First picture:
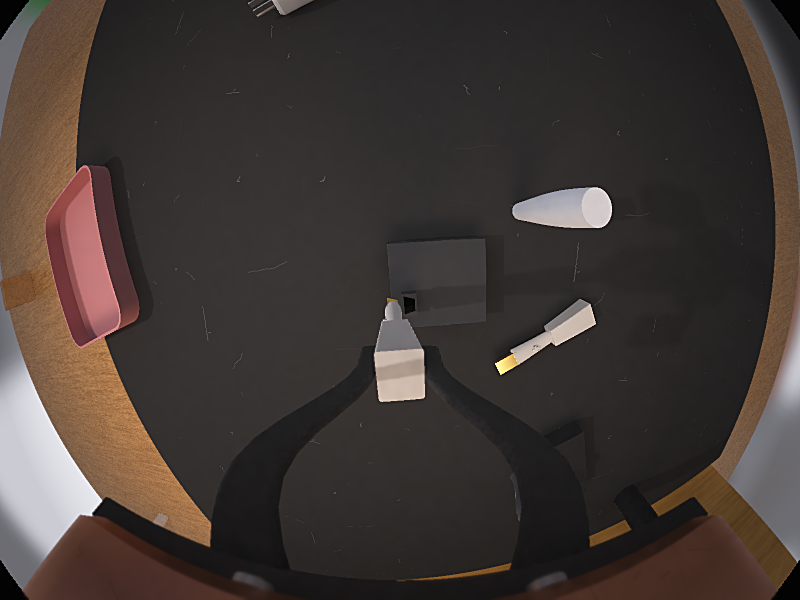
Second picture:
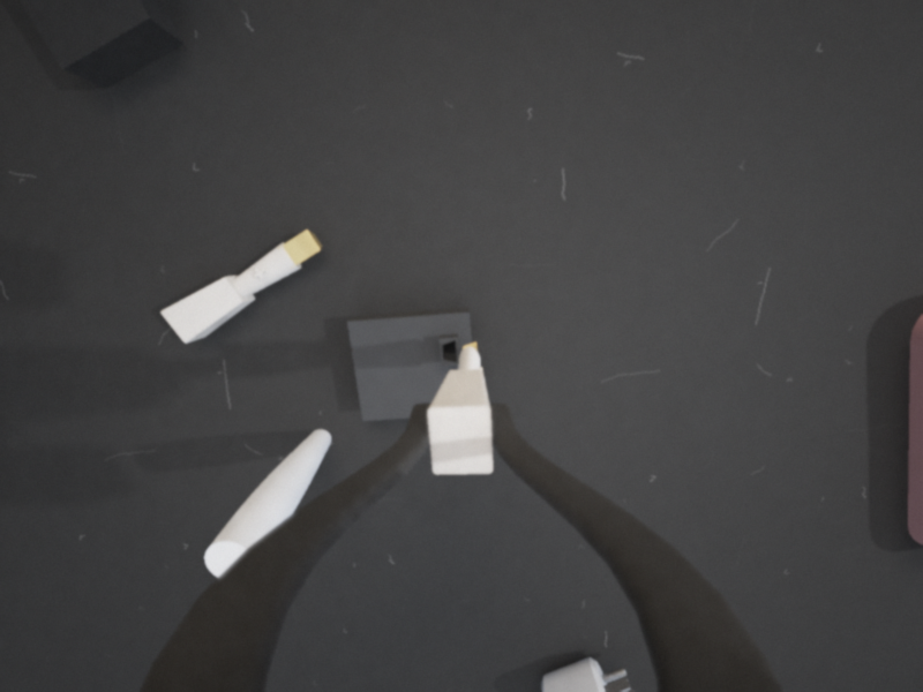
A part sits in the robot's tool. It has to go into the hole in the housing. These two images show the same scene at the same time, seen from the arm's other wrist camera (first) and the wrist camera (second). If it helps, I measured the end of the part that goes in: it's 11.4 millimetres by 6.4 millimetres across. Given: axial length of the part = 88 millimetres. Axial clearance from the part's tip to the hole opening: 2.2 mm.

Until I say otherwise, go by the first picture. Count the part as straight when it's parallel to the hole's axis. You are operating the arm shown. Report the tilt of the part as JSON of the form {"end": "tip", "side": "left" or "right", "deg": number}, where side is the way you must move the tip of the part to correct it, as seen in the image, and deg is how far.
{"end": "tip", "side": "right", "deg": 3}
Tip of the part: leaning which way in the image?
Left
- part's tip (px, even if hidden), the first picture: [392, 306]
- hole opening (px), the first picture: [409, 305]
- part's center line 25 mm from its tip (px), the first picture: [394, 318]
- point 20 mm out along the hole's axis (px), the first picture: [410, 314]
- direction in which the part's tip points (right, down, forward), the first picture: [-0.05, -0.25, 0.97]
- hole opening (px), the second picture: [449, 351]
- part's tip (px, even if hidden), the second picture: [470, 353]
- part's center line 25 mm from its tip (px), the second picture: [468, 368]
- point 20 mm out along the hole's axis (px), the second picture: [448, 363]
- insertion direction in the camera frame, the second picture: [0.00, -0.25, 0.97]
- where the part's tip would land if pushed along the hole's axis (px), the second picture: [470, 351]
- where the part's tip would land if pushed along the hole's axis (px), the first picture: [392, 305]
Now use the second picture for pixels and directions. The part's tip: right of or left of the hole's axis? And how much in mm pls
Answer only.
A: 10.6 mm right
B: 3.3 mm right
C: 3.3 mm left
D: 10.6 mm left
A
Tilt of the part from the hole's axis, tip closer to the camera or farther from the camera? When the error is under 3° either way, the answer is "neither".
neither
